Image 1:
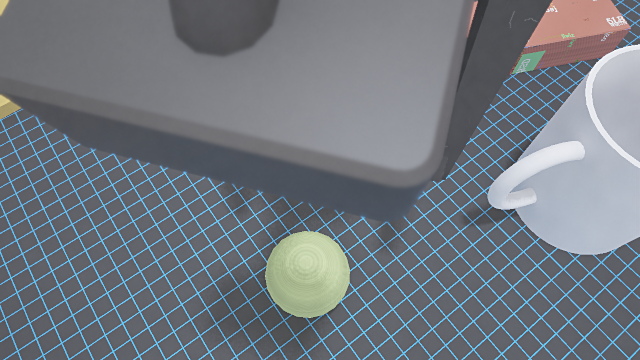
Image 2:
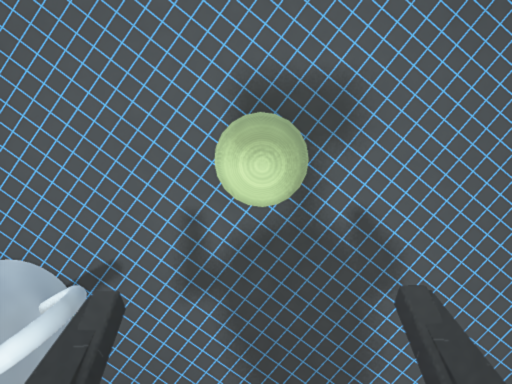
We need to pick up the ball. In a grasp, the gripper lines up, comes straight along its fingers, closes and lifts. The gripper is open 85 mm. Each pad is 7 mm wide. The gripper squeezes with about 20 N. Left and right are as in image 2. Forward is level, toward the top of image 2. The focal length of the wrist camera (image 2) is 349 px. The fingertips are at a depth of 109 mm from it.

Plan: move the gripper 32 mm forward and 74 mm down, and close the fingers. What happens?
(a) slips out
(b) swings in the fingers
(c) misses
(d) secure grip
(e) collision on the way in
d

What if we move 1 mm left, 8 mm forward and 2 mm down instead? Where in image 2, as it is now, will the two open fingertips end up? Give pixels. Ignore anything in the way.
(123, 272) and (392, 267)

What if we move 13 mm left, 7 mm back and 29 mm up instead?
(26, 383) and (388, 377)

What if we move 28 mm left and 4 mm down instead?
(41, 294) and (304, 289)

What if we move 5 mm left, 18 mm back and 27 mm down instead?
(138, 310) and (352, 306)

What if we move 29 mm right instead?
(215, 299) and (488, 294)

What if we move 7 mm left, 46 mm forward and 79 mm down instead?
(161, 143) and (327, 139)

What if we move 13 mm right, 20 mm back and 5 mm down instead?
(171, 348) and (425, 343)
